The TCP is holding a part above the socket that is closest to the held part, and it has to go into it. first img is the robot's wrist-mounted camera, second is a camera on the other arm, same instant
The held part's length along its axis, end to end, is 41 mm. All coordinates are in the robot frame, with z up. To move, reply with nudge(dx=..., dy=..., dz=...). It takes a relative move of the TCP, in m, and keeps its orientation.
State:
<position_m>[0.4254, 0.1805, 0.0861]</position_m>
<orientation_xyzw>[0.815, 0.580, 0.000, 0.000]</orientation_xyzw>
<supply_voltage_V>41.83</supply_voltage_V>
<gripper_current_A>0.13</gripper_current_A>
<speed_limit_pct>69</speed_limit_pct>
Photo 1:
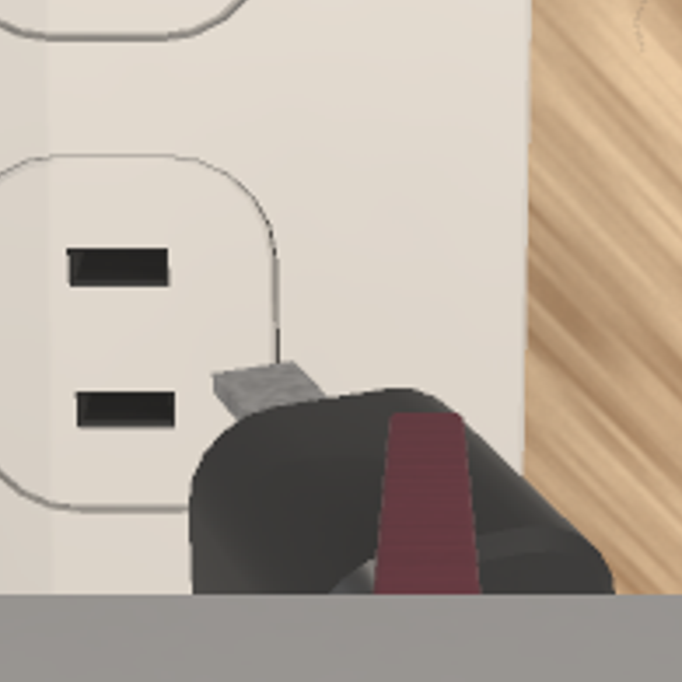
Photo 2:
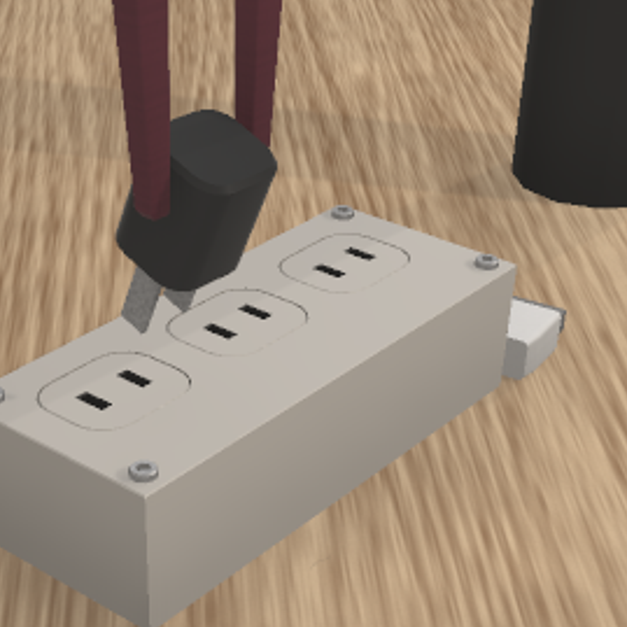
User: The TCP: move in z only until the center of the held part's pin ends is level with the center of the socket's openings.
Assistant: nudge(dx=0.0000, dy=0.0000, dz=-0.0222)
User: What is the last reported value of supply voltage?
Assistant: 41.83 V
